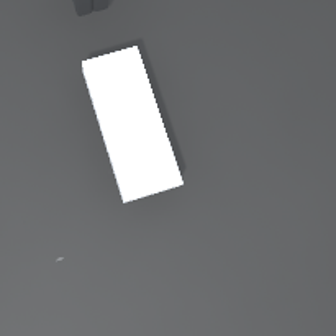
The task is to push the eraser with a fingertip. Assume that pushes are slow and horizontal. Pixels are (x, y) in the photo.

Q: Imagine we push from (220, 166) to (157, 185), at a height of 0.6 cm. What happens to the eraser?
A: It slides, and turns clockwise by about 25° (seen from above).
